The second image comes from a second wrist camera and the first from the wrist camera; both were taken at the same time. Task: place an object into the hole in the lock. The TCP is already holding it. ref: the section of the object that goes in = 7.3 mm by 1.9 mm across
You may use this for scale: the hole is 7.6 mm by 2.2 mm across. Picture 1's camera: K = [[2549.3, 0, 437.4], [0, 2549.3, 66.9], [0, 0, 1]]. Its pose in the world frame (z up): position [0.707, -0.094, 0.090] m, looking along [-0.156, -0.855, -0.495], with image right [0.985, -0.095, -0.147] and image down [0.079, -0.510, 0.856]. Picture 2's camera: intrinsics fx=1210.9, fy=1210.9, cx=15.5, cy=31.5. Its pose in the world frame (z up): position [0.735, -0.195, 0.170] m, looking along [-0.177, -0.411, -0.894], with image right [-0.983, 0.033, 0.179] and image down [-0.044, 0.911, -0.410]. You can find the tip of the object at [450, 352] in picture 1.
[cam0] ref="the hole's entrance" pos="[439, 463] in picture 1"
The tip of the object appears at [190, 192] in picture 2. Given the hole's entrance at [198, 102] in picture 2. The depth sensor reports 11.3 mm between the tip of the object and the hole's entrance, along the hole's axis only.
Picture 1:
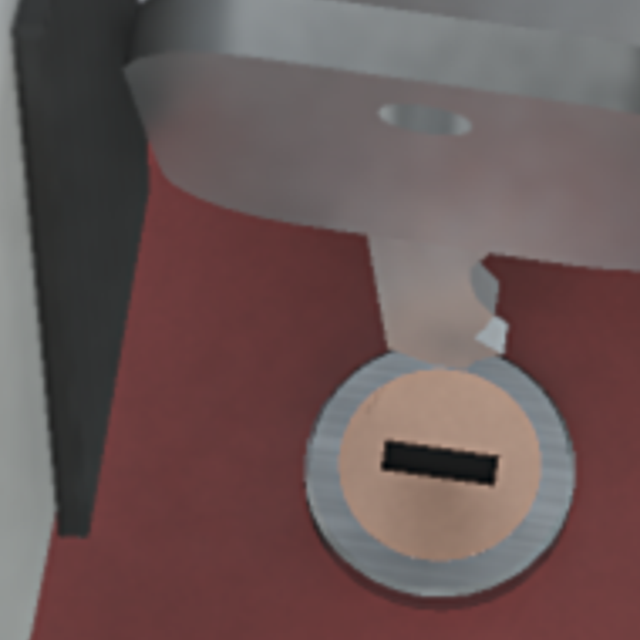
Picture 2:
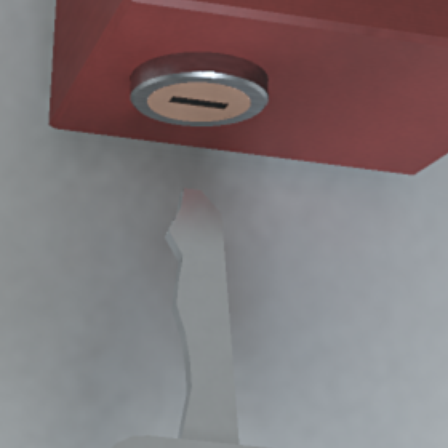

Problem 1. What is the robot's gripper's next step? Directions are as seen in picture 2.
Swing the object's tail end 3° left and 11° to the far side, pivoting on its tip. Move the object 1.0 mm right and 2.8 mm to the near side. Then guide it straight in.
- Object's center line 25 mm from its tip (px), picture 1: [442, 253]
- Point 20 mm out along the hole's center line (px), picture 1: [442, 339]
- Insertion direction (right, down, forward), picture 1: [-0.01, 0.50, 0.87]
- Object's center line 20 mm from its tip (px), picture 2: [199, 340]
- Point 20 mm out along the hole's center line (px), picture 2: [198, 252]
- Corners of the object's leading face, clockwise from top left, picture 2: [184, 188], [200, 190], [196, 197], [179, 195]
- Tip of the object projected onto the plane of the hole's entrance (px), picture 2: [190, 110]
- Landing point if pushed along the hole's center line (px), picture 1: [448, 421]

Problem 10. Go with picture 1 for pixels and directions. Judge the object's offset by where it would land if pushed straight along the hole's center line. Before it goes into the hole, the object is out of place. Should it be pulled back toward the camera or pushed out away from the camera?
Pulled back

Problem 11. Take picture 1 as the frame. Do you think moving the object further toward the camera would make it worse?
No

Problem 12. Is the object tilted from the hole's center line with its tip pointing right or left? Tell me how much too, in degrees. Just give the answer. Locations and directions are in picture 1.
1° right
